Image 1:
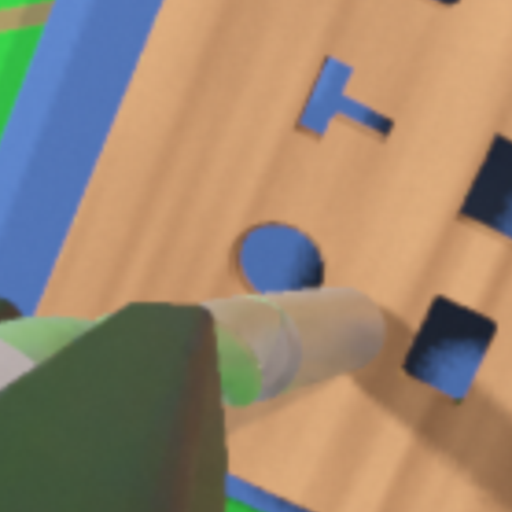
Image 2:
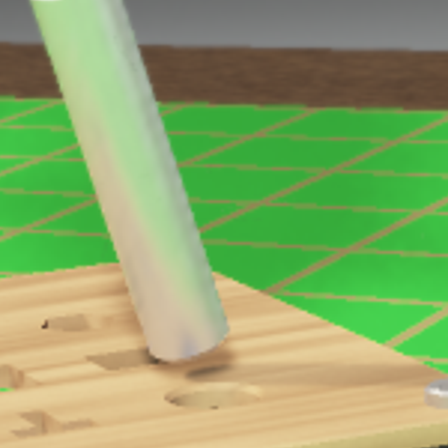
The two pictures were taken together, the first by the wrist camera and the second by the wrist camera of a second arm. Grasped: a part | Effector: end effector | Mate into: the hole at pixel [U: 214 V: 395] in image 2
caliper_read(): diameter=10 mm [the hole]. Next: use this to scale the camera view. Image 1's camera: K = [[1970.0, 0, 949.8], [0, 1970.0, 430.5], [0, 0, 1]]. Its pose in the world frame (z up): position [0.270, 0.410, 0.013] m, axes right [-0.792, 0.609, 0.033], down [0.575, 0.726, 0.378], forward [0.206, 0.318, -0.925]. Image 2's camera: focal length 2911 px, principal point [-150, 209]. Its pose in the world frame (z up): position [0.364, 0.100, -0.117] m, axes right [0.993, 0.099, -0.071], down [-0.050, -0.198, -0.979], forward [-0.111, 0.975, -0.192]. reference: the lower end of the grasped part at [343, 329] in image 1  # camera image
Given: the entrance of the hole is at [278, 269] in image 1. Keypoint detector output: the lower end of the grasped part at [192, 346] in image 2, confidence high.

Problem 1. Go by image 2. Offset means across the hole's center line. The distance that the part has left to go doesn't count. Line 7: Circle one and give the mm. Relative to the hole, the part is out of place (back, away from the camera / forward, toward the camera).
Back, away from the camera, 9 mm
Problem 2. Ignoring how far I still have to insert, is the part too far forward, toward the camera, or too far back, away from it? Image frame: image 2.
It's too far back.
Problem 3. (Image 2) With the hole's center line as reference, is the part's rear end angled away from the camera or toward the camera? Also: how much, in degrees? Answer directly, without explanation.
11 degrees toward
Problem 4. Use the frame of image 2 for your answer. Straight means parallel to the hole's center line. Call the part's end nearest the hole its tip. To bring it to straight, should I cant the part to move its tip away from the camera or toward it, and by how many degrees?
Tip toward the camera, 11°
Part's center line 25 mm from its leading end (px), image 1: [296, 338]
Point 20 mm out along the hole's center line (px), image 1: [224, 327]
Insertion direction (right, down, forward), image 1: [-0.03, -0.38, 0.93]
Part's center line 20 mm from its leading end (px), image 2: [141, 193]
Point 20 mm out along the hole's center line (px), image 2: [206, 222]
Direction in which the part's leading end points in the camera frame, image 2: [0.33, 0.89, 0.33]
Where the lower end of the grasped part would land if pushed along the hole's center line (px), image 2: [193, 375]
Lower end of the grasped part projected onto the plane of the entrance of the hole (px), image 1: [350, 319]
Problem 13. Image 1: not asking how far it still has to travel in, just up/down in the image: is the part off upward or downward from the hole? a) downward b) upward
a
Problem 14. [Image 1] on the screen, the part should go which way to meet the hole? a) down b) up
b
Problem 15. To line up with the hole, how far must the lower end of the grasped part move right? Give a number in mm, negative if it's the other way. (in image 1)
-7
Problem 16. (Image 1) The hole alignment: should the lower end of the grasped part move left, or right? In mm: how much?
7 mm left
